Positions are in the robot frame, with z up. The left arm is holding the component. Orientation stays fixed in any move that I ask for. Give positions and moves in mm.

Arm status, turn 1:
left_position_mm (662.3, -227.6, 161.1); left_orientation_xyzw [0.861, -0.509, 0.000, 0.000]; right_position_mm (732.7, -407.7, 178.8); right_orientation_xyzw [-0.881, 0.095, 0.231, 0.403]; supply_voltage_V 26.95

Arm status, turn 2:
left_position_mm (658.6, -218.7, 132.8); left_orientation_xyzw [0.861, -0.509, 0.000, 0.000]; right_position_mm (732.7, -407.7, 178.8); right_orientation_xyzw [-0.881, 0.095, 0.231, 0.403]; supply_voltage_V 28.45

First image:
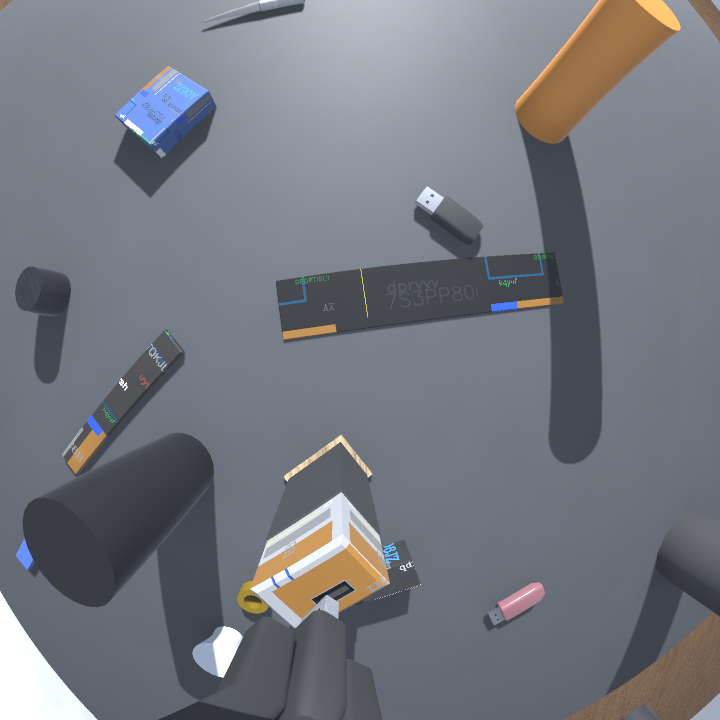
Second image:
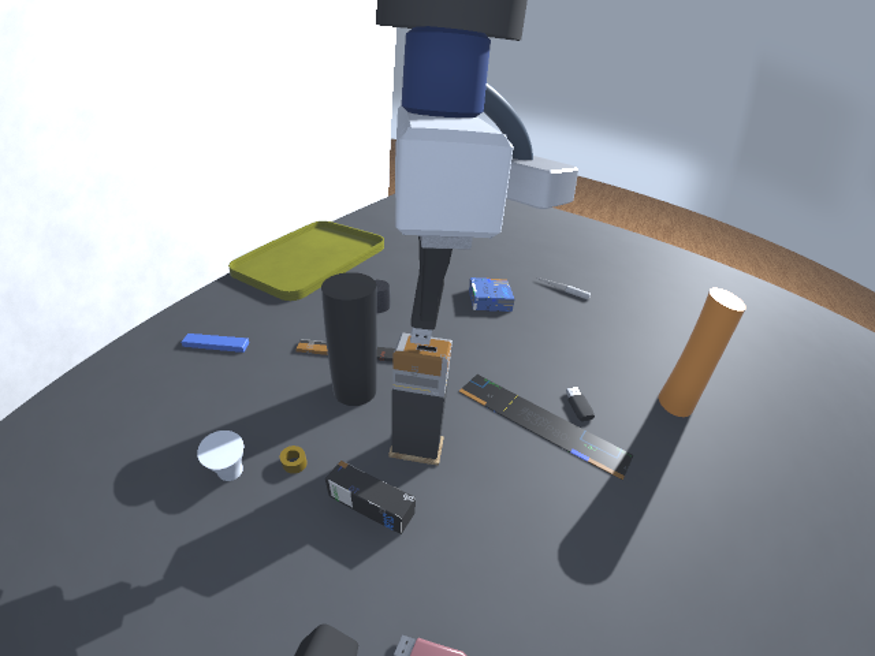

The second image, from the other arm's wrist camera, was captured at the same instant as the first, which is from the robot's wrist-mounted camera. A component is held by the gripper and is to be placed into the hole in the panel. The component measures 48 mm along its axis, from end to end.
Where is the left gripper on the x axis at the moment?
658.6

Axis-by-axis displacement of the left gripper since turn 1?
(-3.7, 8.9, -28.3)

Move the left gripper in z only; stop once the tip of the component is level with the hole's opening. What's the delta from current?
(0.0, 0.0, -4.2)

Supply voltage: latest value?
28.45 V
